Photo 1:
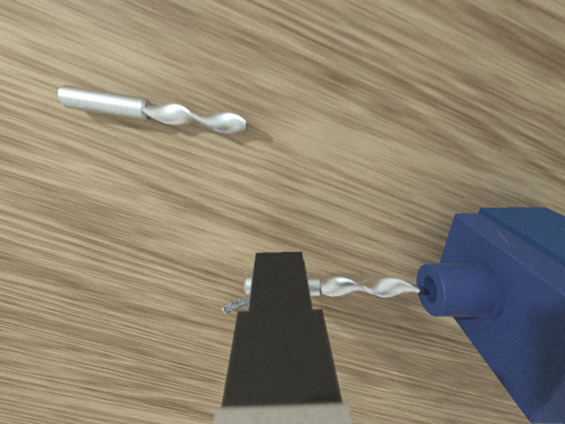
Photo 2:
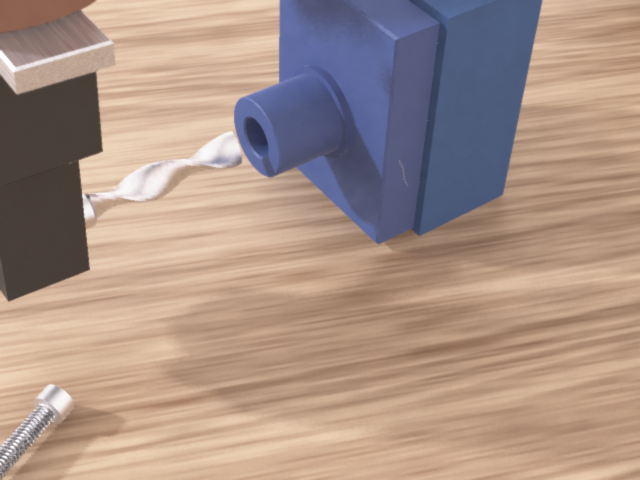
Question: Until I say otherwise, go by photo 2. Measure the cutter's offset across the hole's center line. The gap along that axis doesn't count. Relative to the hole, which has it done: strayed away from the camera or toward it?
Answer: away
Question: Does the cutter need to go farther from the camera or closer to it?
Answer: Closer to the camera, by 0.8 mm.
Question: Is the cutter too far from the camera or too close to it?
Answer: Too far from the camera, by 0.8 mm.
